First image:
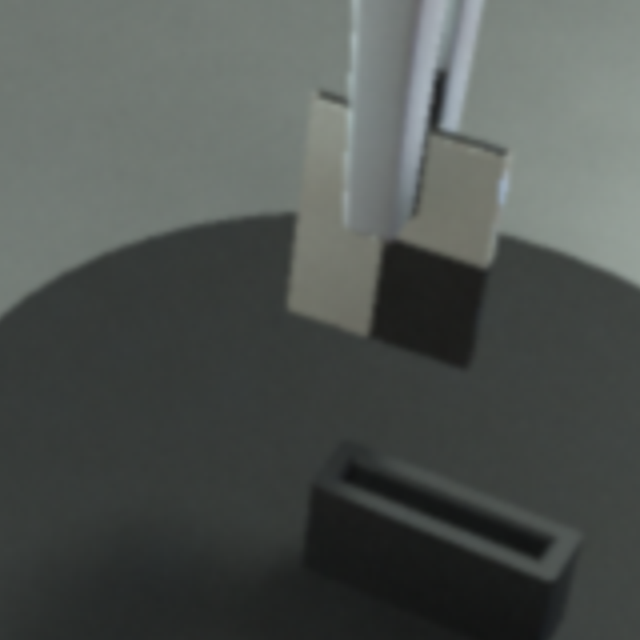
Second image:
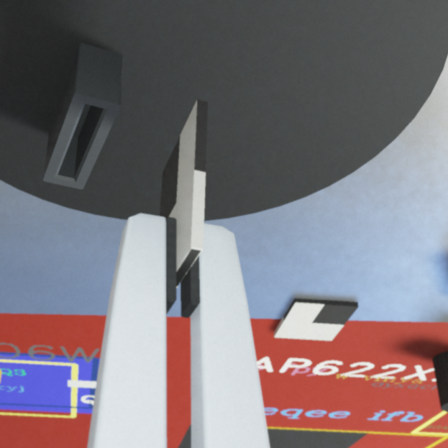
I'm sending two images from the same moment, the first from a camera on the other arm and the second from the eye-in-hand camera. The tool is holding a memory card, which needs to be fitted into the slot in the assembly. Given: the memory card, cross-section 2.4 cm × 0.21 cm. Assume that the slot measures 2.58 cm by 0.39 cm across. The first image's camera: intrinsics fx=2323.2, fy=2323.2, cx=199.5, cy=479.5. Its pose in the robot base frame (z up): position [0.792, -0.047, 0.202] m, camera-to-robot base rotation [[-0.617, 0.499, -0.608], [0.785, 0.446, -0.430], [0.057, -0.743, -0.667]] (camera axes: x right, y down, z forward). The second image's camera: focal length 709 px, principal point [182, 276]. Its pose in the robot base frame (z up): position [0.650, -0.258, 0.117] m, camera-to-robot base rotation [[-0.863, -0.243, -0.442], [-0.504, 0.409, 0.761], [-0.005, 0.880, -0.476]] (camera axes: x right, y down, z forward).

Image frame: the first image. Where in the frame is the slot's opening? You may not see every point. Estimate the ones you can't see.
[445, 508]

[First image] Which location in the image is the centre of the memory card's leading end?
[379, 336]

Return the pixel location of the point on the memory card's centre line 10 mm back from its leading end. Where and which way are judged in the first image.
[388, 273]

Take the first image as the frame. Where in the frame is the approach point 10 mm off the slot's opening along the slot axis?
[456, 444]

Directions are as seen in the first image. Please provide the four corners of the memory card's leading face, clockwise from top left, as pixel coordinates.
[293, 300], [472, 362], [466, 372], [287, 310]

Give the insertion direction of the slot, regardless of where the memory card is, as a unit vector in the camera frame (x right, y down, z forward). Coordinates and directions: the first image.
[-0.06, 0.74, 0.67]

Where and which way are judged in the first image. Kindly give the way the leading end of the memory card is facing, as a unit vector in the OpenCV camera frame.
[-0.06, 0.72, 0.69]

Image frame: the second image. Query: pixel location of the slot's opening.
[79, 145]

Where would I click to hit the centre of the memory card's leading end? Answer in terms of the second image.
[183, 138]

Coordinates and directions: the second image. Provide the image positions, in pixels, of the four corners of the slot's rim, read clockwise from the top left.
[85, 105], [103, 110], [73, 180], [57, 176]

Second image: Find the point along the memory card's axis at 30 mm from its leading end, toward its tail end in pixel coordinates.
[176, 270]

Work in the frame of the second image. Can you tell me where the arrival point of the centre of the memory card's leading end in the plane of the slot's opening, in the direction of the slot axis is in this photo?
[183, 113]

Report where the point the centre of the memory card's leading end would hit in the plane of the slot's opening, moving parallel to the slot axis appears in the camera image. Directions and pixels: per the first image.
[373, 376]

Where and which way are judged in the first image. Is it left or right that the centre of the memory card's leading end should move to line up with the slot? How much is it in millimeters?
Right, 11 mm

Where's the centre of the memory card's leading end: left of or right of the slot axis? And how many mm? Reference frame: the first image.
Left, 11 mm

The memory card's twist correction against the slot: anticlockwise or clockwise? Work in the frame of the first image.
The twist correction is clockwise.

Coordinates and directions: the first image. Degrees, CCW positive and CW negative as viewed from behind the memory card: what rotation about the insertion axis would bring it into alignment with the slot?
-4°

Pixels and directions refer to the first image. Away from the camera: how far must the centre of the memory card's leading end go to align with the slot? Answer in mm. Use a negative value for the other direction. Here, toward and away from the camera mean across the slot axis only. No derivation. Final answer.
-22

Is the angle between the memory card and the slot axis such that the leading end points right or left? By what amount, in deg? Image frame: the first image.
Left, 1 deg

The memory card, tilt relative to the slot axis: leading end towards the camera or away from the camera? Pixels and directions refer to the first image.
Away
